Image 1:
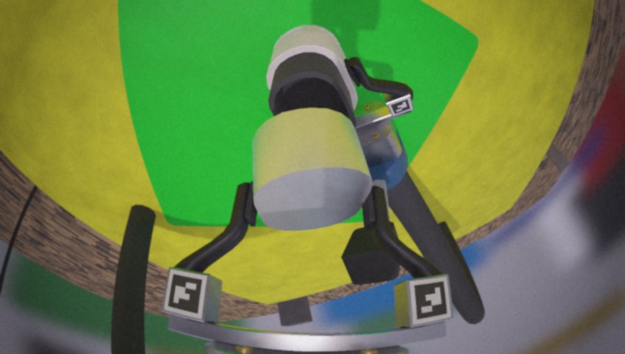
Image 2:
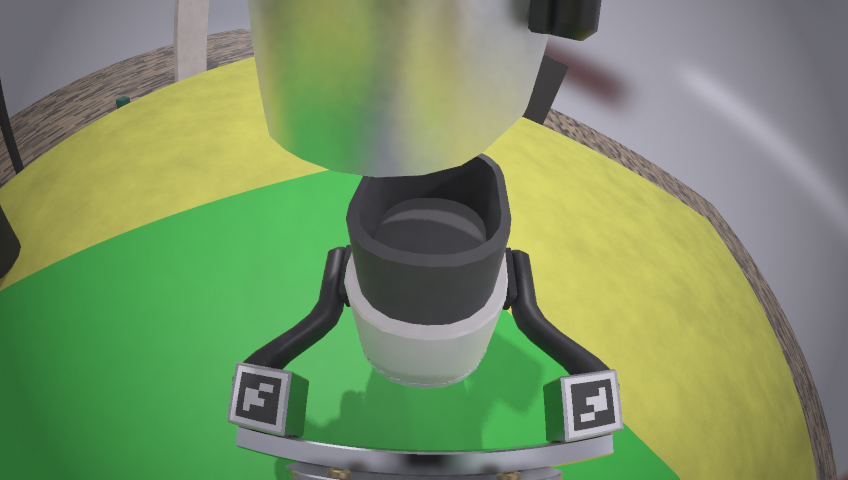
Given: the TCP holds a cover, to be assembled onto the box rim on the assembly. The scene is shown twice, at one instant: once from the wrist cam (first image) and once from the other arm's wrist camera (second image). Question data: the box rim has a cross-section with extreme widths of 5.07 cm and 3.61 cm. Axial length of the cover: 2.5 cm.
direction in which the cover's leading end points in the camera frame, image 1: [-0.15, -0.86, 0.49]
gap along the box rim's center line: 23.2 mm
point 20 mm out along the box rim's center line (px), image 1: [314, 145]
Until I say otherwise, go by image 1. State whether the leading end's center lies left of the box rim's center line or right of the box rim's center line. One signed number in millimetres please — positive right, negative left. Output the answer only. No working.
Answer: -4.5
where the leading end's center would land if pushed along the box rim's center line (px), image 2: [409, 188]
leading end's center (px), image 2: [409, 93]
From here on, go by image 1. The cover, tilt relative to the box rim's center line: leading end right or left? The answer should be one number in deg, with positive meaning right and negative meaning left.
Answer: -8
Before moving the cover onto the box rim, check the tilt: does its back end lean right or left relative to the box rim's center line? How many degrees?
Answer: right, 8°
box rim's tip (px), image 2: [432, 187]
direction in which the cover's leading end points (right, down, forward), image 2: [-0.10, 0.63, 0.77]
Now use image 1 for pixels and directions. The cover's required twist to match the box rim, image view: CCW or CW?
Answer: CCW
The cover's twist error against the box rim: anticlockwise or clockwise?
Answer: The twist error is clockwise.
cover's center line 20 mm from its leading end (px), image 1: [311, 197]
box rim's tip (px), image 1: [314, 115]
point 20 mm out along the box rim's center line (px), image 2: [436, 107]
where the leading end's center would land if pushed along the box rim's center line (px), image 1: [305, 120]
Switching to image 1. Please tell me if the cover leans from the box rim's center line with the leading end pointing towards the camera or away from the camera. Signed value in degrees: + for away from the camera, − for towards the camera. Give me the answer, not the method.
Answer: -4
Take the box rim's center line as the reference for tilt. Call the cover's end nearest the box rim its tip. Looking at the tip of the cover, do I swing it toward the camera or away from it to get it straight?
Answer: Away
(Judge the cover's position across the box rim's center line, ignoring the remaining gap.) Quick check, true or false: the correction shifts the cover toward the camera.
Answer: True
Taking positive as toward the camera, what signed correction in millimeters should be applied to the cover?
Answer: +3.4 mm
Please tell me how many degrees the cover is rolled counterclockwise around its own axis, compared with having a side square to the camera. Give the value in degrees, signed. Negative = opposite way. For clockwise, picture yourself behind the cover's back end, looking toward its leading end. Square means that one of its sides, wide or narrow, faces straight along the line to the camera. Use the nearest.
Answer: -5
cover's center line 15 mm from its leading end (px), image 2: [415, 21]
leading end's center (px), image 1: [304, 155]
